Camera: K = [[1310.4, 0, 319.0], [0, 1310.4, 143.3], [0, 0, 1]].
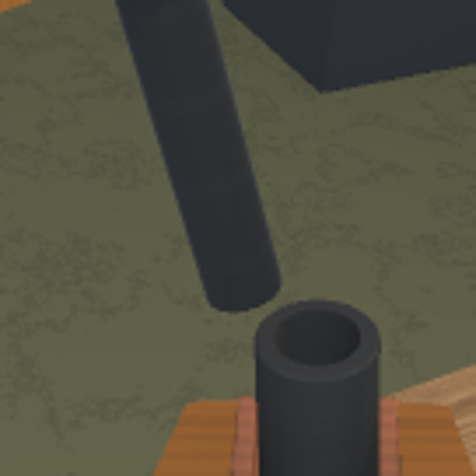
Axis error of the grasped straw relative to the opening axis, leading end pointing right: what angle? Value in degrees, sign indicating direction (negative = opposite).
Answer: +11
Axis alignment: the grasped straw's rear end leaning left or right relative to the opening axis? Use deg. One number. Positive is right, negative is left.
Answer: -11
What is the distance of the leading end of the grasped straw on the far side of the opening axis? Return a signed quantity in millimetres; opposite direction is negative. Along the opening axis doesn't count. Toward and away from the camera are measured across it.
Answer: -4
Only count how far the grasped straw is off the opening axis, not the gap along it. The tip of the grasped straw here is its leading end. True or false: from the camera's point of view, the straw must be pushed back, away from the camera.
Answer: True
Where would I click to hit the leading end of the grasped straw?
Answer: [243, 286]
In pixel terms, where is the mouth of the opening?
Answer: [317, 336]
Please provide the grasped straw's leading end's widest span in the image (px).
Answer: 79
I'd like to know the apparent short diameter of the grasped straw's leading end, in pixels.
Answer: 47
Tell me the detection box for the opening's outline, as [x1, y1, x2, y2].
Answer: [273, 309, 360, 365]
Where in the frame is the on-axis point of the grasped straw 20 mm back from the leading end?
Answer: [198, 128]
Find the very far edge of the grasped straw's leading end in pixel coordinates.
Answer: [244, 263]
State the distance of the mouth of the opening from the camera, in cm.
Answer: 14.9 cm
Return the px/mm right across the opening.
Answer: 8.9
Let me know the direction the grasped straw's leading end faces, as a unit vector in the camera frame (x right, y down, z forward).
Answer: [0.19, 0.83, 0.52]
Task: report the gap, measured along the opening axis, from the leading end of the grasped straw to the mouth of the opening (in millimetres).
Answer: 10
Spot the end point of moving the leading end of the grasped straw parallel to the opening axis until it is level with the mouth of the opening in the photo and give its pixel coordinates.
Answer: [247, 362]
